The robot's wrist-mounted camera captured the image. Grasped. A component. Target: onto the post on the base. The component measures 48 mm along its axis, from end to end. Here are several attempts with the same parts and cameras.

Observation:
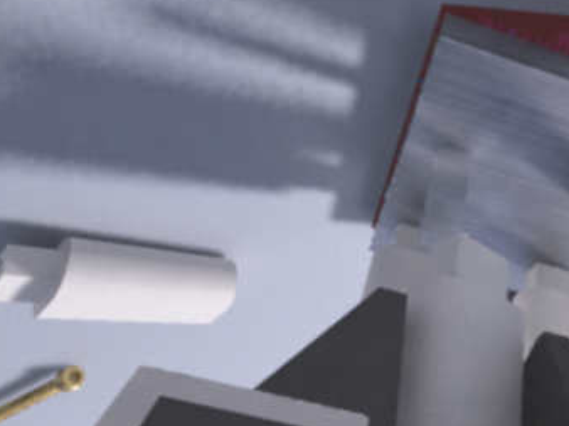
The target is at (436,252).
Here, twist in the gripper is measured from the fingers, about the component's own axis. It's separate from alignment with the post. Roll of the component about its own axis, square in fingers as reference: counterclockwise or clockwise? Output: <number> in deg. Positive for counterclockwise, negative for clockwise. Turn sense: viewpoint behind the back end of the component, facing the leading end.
-26
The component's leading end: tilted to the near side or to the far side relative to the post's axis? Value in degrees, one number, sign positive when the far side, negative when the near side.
-3
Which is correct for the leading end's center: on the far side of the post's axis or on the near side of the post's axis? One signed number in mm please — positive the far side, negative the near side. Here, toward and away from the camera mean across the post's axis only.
-7.0
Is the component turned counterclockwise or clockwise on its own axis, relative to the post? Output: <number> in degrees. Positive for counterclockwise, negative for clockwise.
-26

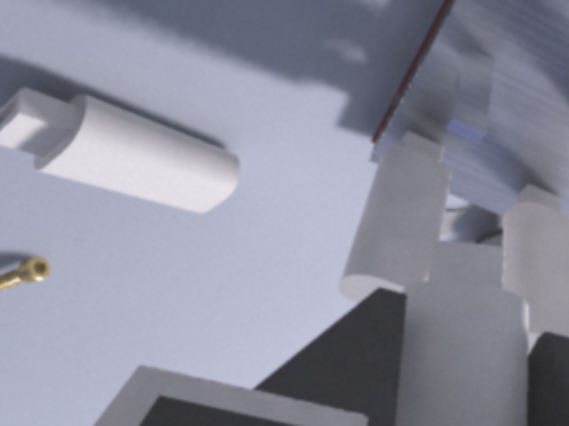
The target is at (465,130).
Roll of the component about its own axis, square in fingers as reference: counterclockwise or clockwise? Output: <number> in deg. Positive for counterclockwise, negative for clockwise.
20
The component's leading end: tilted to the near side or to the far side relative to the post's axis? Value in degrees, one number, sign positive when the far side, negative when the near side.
0
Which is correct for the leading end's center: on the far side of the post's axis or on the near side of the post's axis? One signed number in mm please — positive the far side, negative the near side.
4.1
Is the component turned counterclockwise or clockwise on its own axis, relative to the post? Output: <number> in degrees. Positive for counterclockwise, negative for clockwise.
28

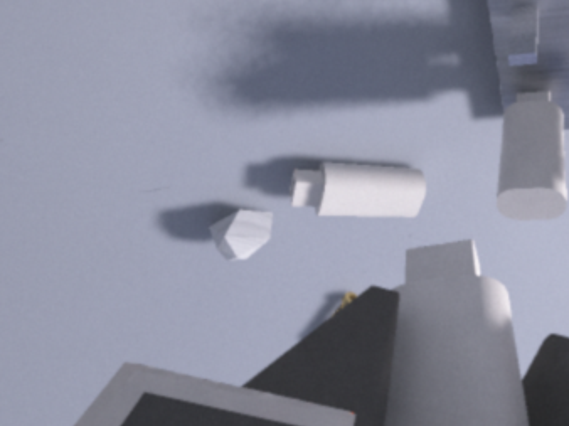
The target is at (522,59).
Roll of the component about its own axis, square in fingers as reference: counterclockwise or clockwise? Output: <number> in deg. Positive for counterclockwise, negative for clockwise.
28
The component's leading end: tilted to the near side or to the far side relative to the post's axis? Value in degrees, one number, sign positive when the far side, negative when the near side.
6
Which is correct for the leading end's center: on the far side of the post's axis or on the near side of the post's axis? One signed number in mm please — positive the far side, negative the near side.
-3.2
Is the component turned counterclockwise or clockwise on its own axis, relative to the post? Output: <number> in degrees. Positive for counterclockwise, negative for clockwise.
-1

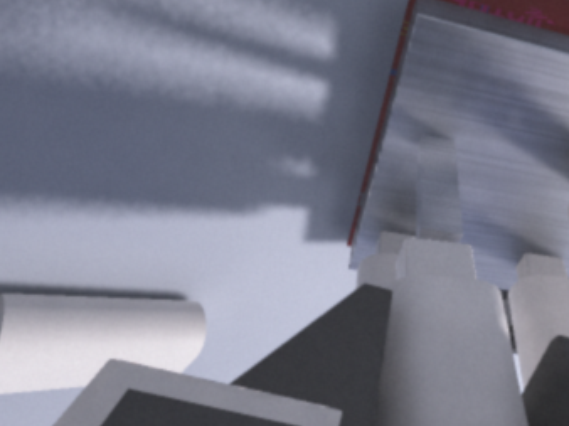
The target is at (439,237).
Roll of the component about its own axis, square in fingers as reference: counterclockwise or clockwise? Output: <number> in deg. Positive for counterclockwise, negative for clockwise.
1
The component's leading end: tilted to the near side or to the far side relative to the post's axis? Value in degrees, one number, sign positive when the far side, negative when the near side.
-1
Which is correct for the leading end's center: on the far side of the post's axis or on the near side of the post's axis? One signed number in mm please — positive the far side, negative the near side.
0.5
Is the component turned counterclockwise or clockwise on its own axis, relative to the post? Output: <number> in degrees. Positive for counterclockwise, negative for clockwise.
0

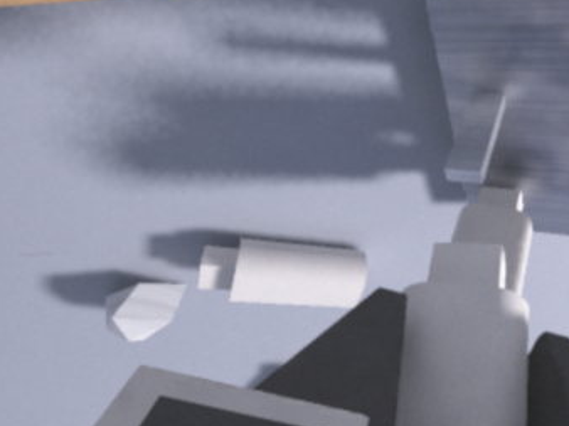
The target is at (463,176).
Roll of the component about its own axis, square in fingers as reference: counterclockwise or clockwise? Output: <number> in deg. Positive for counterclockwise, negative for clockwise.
24
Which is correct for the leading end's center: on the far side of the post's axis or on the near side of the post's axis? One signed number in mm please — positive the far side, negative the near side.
-2.0
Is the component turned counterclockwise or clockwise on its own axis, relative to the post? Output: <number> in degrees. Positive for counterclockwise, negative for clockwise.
-2

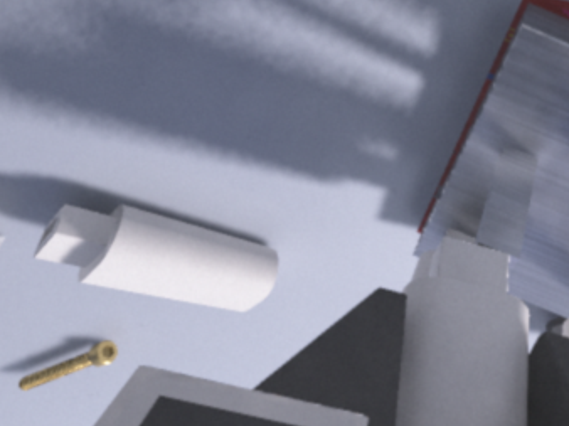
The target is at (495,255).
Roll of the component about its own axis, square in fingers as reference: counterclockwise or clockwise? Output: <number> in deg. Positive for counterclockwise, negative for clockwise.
0
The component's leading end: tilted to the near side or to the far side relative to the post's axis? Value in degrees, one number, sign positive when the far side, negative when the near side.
-2
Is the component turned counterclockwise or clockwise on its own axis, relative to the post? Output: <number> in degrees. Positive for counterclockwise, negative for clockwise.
0
